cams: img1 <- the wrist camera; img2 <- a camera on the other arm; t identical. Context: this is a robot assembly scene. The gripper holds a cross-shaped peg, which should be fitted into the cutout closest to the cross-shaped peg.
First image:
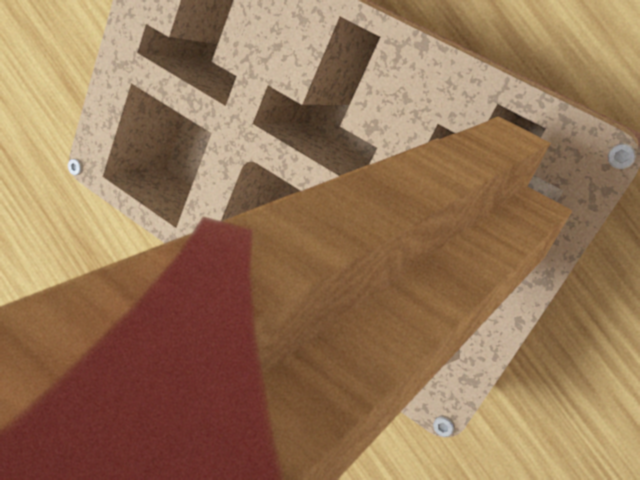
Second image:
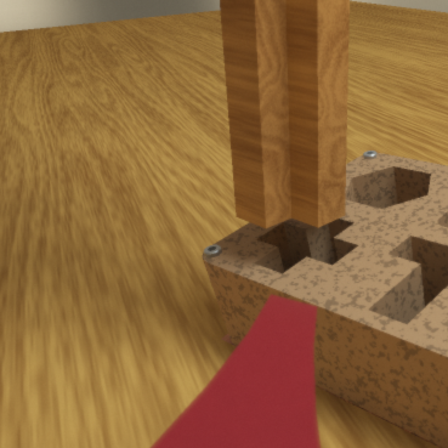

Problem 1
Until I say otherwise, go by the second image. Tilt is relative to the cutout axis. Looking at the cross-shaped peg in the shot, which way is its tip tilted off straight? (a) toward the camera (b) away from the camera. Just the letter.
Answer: a
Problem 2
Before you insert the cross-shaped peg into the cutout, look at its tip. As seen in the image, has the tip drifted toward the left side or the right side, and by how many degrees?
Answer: The left side, 11 degrees
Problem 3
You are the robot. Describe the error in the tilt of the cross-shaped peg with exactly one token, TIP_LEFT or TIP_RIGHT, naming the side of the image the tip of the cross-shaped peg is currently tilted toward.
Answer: TIP_LEFT
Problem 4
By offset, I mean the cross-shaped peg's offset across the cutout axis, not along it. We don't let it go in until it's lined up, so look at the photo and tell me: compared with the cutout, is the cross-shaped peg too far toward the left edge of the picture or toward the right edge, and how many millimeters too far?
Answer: Toward the left edge, 3 mm
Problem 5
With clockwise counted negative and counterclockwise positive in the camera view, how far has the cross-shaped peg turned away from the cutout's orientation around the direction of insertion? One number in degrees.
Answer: +2°
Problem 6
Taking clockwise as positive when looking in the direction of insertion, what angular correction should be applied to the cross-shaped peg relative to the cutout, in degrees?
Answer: 2°
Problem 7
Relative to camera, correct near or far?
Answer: Near
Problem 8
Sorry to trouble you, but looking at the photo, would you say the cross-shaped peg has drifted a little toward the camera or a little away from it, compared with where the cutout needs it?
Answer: away
